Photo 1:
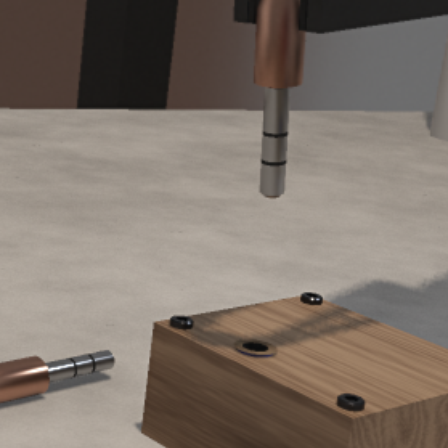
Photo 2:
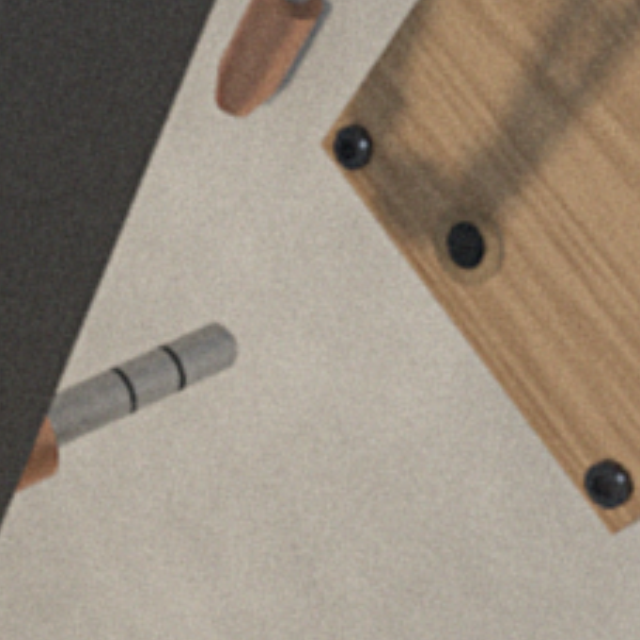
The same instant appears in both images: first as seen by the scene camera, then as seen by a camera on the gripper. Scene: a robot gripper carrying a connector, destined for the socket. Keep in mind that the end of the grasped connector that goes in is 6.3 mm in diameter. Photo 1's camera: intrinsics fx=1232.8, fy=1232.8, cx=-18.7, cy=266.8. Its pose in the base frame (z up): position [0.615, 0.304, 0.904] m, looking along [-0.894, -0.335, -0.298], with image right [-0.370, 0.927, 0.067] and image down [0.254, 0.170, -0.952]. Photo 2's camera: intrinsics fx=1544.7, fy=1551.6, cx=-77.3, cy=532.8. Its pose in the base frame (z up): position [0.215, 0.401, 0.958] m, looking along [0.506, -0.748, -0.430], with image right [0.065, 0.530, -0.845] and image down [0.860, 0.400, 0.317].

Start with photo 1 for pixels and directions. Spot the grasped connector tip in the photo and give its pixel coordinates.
(271, 195)
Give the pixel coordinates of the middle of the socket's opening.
(255, 347)
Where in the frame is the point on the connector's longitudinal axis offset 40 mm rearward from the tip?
(280, 42)
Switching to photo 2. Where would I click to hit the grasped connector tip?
(227, 342)
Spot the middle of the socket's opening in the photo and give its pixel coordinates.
(465, 245)
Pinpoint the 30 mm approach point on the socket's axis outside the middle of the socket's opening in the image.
(307, 300)
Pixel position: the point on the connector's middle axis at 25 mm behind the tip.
(66, 416)
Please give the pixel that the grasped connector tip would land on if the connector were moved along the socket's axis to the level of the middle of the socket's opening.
(458, 261)
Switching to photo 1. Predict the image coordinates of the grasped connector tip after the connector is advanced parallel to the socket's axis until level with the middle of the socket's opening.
(249, 349)
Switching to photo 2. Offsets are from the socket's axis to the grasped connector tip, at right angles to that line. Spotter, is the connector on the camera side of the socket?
No
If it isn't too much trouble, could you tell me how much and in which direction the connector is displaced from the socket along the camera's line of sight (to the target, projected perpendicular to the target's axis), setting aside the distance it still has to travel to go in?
2.2 mm away from the camera
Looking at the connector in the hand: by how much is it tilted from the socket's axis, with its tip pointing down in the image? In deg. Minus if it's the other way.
-4.8
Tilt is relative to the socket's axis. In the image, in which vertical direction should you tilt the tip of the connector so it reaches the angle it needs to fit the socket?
Down
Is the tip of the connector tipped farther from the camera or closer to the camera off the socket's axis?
Closer
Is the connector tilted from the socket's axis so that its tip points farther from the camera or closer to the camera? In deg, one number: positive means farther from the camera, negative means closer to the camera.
-7.0
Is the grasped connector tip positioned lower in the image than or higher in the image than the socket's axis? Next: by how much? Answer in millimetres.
Lower, 1.7 mm
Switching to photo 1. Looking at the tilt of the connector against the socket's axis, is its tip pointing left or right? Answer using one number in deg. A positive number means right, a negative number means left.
4.5
